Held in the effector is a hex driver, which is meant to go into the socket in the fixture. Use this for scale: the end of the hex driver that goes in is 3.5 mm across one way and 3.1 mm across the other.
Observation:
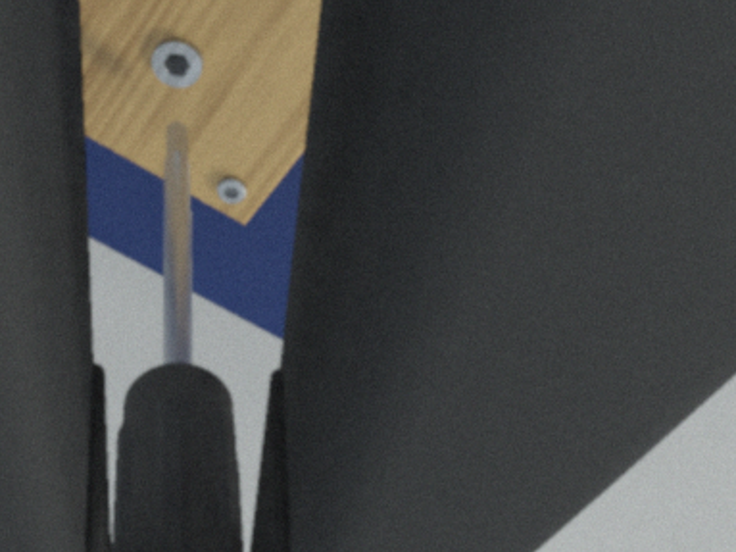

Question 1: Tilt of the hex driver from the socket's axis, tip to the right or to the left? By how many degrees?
5 deg left
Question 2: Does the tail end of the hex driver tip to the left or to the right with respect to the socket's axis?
Right
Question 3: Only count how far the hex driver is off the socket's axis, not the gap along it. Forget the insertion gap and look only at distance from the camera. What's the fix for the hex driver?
Move it toward the camera.
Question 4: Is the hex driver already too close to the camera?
No
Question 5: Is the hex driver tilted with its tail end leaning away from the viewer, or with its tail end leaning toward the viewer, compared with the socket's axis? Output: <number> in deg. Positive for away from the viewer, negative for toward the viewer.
-14
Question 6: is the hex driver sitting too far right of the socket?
yes
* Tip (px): [176, 131]
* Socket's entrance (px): [176, 65]
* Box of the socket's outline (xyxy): [163, 54, 189, 76]
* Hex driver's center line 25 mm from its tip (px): [177, 215]
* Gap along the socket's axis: 5 mm
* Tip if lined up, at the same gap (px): [172, 85]
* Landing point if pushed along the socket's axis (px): [181, 111]
